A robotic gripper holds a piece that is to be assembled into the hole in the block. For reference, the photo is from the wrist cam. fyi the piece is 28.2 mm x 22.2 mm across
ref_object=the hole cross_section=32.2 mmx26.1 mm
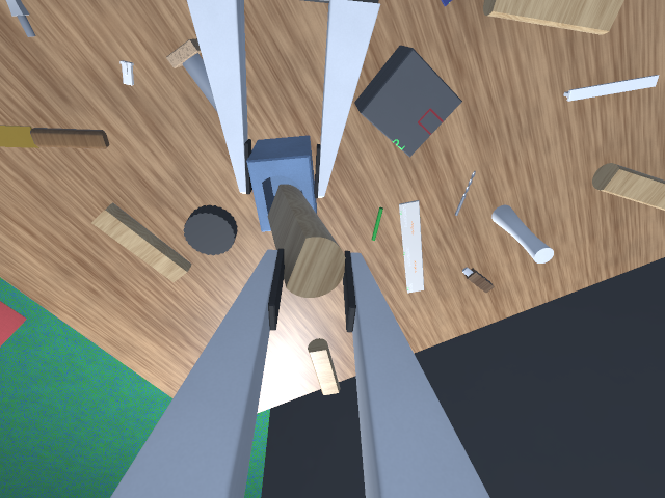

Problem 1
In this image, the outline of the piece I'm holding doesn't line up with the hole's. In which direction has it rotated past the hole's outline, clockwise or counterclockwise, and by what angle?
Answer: Clockwise, 29°.
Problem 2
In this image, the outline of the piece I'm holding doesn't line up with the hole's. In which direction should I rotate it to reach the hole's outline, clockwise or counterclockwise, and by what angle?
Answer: Counterclockwise, 29°.
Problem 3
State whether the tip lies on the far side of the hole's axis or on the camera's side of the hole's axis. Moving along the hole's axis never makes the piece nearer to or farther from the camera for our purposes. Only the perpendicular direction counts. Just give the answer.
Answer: Far side
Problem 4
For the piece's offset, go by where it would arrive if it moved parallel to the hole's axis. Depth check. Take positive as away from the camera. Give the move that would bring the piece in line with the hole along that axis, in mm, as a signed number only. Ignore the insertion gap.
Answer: -2.1
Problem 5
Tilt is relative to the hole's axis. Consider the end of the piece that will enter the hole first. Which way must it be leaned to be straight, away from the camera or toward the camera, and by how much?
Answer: Toward the camera, 10°
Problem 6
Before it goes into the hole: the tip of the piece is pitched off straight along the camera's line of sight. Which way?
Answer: Away from the lens
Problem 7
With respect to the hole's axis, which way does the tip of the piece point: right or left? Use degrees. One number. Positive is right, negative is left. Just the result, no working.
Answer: -9
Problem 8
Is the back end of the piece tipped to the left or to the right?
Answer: right
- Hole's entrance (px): (279, 198)
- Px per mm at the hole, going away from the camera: 1.4
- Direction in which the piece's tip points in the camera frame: [-0.25, -0.38, 0.89]
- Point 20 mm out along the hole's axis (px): (277, 211)
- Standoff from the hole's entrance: 3.6 mm
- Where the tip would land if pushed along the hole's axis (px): (285, 202)
